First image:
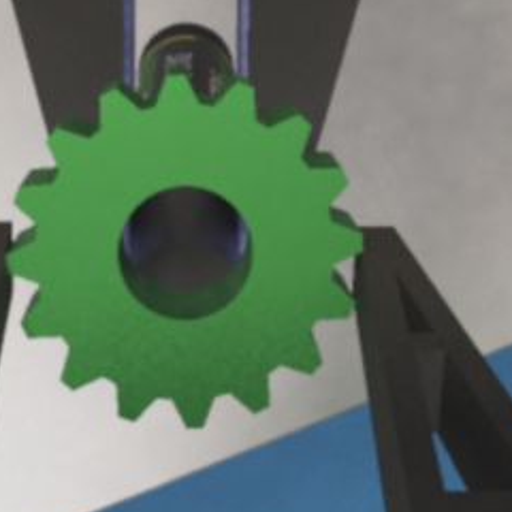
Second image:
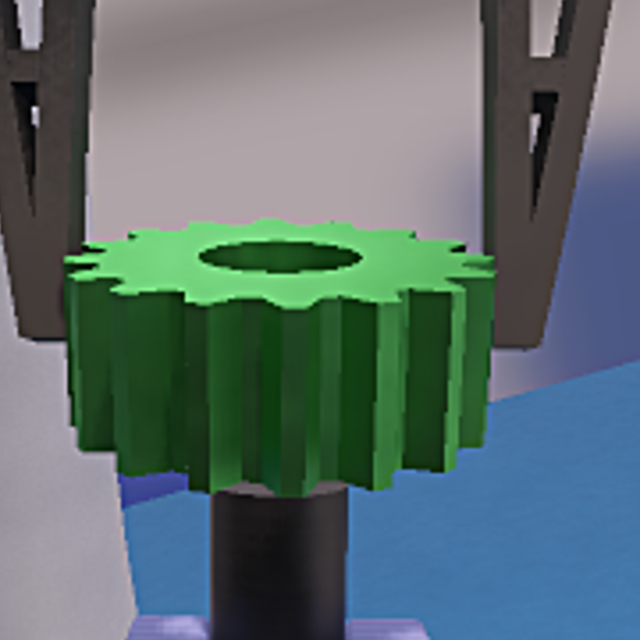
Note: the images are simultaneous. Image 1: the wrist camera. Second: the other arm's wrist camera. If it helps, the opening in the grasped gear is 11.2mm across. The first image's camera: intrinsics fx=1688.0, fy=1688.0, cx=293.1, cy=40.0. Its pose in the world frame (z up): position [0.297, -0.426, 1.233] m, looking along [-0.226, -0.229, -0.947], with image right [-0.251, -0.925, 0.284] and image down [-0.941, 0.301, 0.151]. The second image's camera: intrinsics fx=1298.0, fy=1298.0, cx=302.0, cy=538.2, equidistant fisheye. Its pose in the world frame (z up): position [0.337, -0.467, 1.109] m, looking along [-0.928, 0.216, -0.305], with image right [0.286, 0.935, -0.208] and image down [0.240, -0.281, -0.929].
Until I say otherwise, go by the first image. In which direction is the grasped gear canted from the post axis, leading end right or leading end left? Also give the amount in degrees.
0 deg
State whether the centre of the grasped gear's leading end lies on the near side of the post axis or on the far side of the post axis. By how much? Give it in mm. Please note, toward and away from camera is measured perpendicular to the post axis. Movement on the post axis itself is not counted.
near side, 8.9 mm
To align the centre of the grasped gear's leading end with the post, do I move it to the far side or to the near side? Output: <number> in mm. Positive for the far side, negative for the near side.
8.9
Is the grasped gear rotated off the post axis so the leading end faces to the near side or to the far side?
far side
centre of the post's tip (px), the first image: (183, 297)
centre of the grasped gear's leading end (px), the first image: (185, 229)
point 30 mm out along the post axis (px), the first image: (181, 440)
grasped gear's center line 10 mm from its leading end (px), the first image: (185, 249)
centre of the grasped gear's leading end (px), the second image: (278, 420)
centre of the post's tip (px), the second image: (279, 481)
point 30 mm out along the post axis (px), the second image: (285, 95)
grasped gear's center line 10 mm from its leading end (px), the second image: (279, 282)
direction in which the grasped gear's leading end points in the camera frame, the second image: [-0.01, 0.91, 0.40]
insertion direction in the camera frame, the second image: [-0.02, 0.97, 0.25]
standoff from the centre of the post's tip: 6.3 mm
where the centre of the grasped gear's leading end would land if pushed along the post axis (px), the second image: (277, 506)
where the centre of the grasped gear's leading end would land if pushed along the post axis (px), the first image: (185, 207)
